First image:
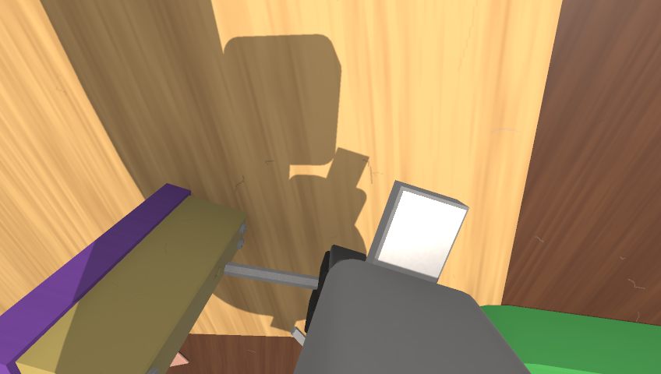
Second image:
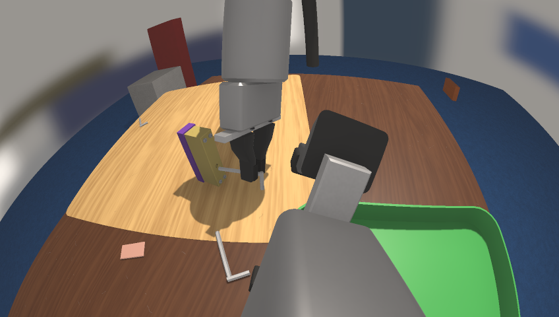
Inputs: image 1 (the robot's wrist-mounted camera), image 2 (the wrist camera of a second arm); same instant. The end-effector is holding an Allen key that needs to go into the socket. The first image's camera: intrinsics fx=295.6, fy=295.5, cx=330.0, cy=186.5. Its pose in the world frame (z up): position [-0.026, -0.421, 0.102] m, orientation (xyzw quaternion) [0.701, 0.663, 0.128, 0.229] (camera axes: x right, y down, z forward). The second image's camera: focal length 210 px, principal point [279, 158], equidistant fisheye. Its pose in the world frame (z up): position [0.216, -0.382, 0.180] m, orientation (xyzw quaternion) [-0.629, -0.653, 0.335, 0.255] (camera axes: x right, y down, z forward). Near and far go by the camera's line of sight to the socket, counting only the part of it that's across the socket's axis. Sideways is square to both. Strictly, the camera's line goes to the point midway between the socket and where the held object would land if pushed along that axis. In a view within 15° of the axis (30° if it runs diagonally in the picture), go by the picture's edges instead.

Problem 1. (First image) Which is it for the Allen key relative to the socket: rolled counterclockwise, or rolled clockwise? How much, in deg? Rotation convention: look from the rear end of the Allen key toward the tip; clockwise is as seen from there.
Can't tell exactly from this view: probably between 38° clockwise and 3° clockwise. I'd look again from closer, or from another side.
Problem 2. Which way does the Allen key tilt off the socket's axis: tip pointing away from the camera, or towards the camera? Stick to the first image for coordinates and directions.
Away
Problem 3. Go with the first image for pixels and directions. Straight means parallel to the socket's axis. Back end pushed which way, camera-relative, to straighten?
Away from the camera.
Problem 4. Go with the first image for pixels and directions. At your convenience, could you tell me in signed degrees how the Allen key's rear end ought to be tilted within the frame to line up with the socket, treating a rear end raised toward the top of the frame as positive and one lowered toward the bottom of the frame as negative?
-7°
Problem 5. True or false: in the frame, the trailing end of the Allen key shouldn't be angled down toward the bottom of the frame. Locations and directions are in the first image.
False
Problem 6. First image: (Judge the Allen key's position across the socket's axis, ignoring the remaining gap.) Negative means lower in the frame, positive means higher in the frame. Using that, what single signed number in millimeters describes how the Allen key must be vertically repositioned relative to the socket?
-3 mm
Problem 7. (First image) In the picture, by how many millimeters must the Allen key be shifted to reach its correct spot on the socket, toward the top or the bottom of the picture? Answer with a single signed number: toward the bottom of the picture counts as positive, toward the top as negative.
+3 mm
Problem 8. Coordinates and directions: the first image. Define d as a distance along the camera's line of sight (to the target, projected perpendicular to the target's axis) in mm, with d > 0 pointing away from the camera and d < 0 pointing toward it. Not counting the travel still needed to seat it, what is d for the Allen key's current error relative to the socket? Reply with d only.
2
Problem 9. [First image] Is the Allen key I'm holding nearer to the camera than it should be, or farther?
It's farther than it should be.
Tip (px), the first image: [225, 268]
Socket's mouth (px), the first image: [217, 273]
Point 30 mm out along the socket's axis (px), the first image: [295, 297]
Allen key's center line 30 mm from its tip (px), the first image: [303, 280]
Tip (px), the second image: [219, 168]
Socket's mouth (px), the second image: [217, 165]
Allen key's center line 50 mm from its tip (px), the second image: [259, 174]
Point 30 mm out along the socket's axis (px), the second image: [238, 172]
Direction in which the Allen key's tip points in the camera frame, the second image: [-0.96, -0.10, 0.25]
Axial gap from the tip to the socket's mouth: 0.002 m
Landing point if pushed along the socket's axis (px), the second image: [217, 168]
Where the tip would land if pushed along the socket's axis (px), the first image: [221, 266]
